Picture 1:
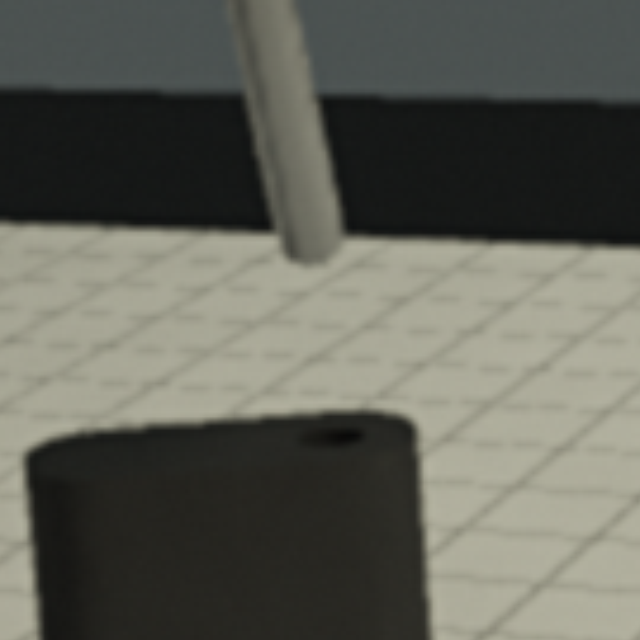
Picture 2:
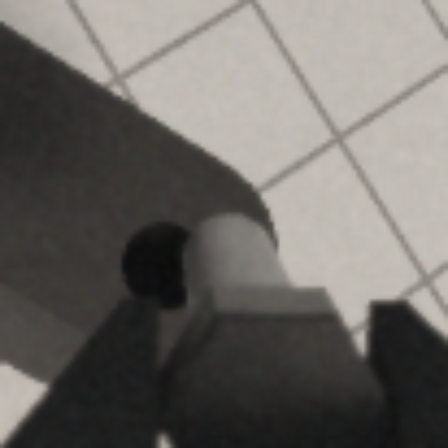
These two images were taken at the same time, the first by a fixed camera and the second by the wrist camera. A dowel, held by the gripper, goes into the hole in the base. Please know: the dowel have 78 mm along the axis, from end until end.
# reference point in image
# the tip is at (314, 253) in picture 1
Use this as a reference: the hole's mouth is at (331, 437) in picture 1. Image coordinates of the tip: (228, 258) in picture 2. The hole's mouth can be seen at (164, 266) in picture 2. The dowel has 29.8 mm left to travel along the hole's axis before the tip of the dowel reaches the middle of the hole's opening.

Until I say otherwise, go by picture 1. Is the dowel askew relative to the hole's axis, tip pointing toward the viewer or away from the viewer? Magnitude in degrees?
Away, 21°
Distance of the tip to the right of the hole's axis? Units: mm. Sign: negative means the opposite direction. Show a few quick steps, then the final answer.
Tip at (314, 253), hole at (331, 437)
Gap along the axis ≈ 29.8 mm
Pushed straight in, it lands at (328, 443)
Its miss has a component of 3.5 px to the left
Scale that way ≈ 6.59 px/mm
Offset = 3.5 / 6.59 = 0.5 mm
Answer: -0.5
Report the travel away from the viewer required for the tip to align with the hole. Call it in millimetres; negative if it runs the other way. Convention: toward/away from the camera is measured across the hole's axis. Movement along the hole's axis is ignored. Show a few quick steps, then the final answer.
Picture 1: tip at (314, 253), hole at (331, 437)
Picture 2: tip at (228, 258), hole at (164, 266)
Let g be the gap along the axis, d the offset away from picture 1's camera, and s the offset to the right in picture 1
s ≈ -0.5 mm
In picture 1 it looks 27.7 mm out along the axis: 0.96 g + 0.28 d = 27.7
In picture 2 it looks 6.6 mm out along the axis: 0.31 g + 0.74 d + 0.6 s = 6.6
Solving: g = 29.8 mm, d = -3.1 mm
Answer: 3.1
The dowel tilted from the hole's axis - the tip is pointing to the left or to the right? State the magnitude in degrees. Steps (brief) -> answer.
Tip at (314, 253)
30 mm back along its center line: (279, 87)
If it were straight, that would be at (300, 58)
The difference has a component of 22.7 px to the left
At about 6.81 px/mm, that's 22.7 / 6.81 = 3.3 mm
Its rear end leans asin(3.3 / 30) = 6° that way, so its tip points to the right
Answer: Right, 6°
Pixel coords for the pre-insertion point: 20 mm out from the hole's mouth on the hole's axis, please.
(321, 311)
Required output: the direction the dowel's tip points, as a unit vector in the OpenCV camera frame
[0.17, 0.83, 0.53]
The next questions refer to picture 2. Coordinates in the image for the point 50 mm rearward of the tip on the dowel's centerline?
(254, 344)
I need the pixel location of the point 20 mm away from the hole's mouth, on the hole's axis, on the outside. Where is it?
(217, 247)
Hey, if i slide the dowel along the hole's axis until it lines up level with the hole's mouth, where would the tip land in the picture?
(148, 285)
